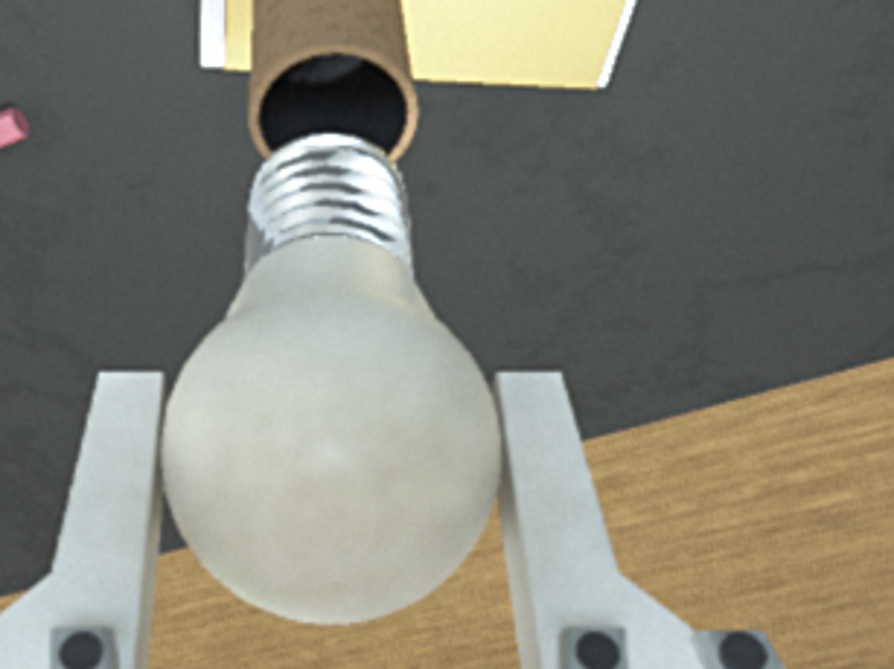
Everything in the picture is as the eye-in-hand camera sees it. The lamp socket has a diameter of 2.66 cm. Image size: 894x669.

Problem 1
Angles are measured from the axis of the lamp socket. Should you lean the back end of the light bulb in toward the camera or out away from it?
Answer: away

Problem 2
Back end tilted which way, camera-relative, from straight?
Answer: Toward the camera.

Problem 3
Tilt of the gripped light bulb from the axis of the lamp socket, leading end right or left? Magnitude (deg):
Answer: Right, 1 degree

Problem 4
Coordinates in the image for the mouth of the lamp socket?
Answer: (333, 118)

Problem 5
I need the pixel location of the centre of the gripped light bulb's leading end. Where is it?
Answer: (328, 196)

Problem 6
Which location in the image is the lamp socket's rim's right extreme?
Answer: (408, 114)

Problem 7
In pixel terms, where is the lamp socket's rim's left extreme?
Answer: (258, 123)

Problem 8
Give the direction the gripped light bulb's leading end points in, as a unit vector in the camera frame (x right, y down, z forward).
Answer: [0.02, -0.73, 0.68]

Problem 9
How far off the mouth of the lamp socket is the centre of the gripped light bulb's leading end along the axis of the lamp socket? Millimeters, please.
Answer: 20.9 mm

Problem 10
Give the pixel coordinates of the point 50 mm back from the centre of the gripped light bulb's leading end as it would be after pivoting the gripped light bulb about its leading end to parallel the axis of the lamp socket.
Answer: (340, 443)

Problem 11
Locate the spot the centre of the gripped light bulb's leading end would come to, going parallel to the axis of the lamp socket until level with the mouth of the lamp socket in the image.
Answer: (324, 119)
